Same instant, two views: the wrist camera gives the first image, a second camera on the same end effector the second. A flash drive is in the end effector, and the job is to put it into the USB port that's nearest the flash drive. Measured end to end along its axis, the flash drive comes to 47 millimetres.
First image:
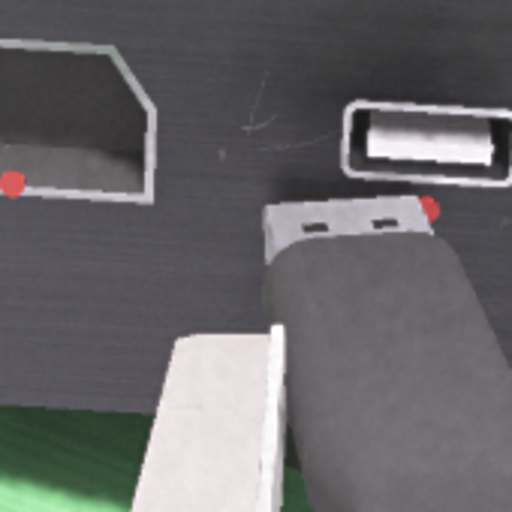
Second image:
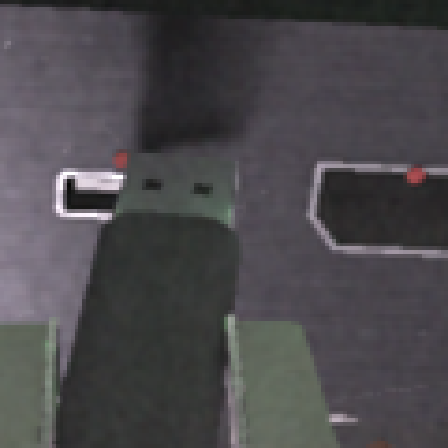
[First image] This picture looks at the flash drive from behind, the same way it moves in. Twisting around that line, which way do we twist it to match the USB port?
Clockwise.
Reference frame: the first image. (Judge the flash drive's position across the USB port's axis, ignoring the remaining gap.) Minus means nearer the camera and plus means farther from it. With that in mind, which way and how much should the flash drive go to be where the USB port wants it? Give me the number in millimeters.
-6 mm
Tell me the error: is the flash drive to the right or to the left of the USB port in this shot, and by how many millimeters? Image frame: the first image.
To the left, 7 millimeters
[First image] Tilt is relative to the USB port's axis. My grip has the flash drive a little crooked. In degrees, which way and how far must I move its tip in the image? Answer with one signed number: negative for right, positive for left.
-8°
